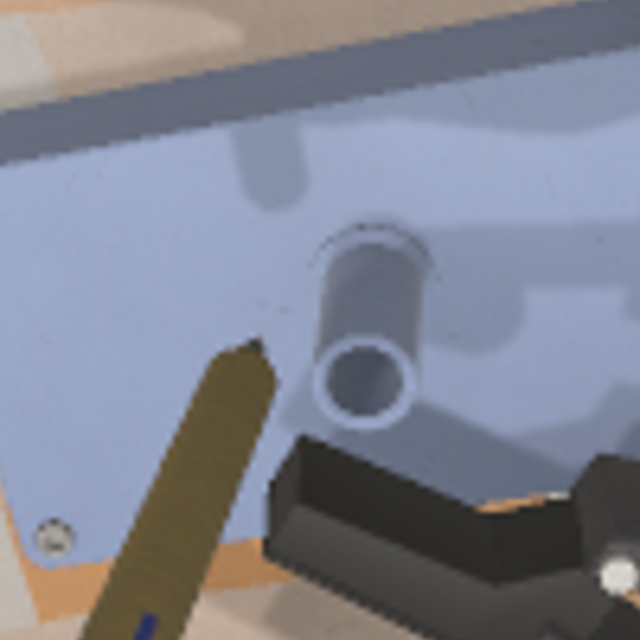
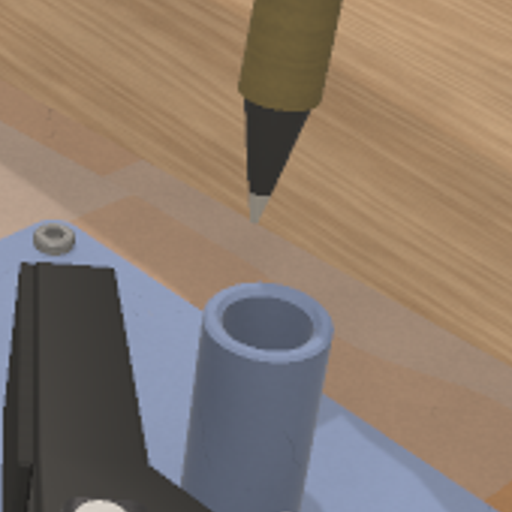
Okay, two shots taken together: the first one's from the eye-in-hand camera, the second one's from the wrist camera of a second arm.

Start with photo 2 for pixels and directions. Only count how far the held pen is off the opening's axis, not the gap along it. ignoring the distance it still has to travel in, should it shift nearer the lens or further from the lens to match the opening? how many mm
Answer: nearer the lens, 13.8 mm

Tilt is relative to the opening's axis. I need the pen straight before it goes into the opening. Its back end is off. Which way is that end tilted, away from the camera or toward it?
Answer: Away from the camera.

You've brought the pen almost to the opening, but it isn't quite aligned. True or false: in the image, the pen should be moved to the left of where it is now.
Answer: False

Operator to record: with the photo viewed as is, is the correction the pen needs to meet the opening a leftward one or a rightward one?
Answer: Rightward

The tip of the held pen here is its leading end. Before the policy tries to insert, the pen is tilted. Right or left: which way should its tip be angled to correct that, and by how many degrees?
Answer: Right, 3 degrees
